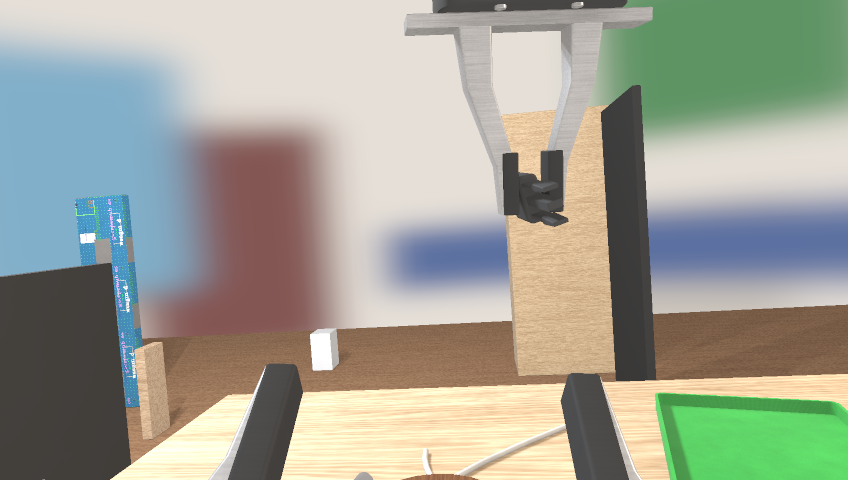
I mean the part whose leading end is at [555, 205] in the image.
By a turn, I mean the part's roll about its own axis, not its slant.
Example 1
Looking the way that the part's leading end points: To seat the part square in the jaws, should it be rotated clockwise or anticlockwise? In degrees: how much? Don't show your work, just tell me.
Anticlockwise, 16 degrees
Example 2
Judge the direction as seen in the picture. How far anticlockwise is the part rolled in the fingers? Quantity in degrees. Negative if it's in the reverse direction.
16
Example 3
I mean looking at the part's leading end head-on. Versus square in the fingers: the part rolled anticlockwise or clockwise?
Anticlockwise
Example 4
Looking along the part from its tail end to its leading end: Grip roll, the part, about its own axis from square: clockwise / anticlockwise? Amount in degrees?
Clockwise, 16 degrees
